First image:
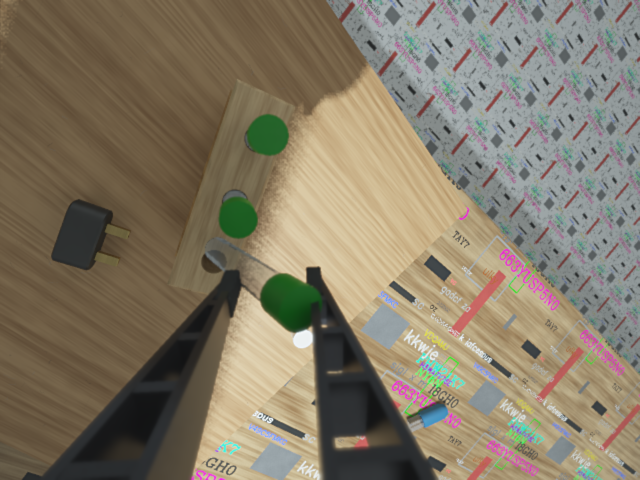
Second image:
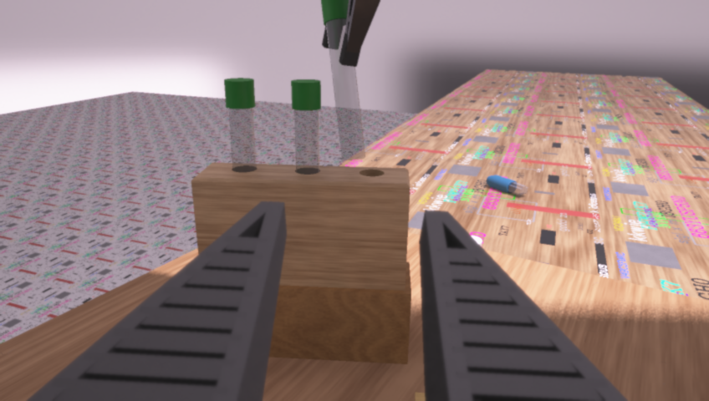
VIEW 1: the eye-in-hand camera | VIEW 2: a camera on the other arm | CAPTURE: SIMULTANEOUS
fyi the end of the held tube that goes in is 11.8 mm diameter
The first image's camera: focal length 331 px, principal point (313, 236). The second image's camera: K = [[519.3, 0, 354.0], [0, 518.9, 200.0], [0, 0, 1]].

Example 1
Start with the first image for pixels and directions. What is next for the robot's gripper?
Swing the held tube's tail end 18 degrees to the left and 5 degrees further from the camera, pivoting on its tip. Move the held tube 0.06 cm to the left and 0.91 cm further from the camera. Then guide it straight in.
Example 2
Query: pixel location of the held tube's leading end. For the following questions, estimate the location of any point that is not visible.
(216, 248)
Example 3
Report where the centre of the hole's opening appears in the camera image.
(214, 261)
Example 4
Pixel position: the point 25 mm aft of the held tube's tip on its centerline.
(234, 261)
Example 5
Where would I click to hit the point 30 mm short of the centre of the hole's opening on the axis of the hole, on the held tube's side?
(211, 284)
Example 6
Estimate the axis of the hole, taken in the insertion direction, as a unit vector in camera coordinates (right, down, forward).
[-0.25, -0.24, 0.94]
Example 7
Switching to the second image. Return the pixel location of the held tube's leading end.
(354, 159)
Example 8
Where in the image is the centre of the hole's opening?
(371, 172)
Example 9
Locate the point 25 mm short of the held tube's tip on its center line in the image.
(348, 109)
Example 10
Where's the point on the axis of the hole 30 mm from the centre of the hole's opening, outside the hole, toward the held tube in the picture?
(373, 113)
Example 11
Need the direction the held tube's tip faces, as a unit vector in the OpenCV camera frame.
[0.12, 0.99, 0.05]
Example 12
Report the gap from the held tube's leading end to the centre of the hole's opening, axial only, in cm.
0.70
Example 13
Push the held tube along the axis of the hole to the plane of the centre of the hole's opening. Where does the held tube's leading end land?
(353, 173)
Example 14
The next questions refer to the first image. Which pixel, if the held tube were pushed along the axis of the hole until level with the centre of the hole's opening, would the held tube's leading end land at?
(216, 244)
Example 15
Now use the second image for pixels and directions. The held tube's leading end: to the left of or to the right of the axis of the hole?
left
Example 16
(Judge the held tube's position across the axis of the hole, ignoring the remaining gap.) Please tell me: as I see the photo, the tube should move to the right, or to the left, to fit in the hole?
To the right
